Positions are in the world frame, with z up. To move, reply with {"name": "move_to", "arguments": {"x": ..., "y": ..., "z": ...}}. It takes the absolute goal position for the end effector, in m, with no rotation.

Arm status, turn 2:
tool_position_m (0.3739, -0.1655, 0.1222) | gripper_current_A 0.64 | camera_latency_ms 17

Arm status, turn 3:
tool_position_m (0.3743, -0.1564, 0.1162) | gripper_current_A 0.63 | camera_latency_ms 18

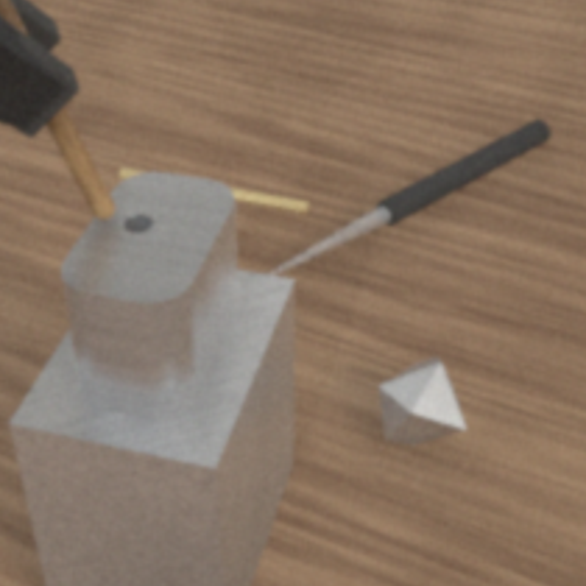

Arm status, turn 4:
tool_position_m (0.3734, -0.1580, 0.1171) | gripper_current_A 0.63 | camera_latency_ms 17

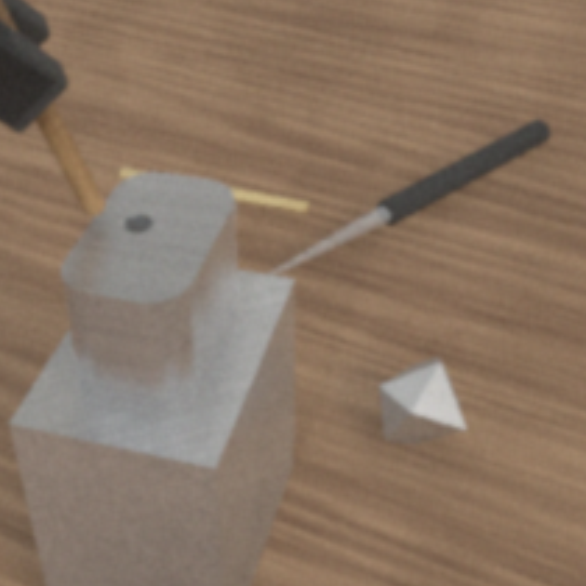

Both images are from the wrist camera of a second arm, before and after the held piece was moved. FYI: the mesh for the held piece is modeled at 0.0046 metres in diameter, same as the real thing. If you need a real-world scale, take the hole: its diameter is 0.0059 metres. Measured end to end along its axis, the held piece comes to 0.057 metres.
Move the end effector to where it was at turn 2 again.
{"name": "move_to", "arguments": {"x": 0.3739, "y": -0.1655, "z": 0.1222}}
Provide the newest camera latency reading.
17 ms
